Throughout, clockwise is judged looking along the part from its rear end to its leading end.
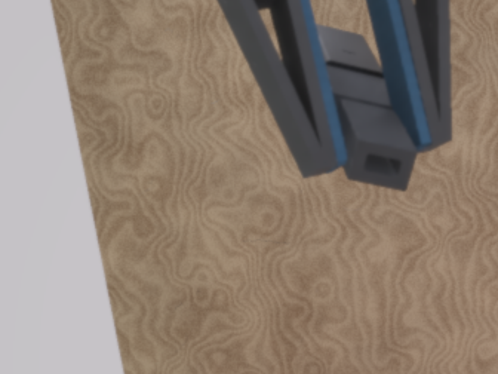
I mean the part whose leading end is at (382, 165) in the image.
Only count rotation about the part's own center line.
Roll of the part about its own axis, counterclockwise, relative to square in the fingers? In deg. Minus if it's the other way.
+22
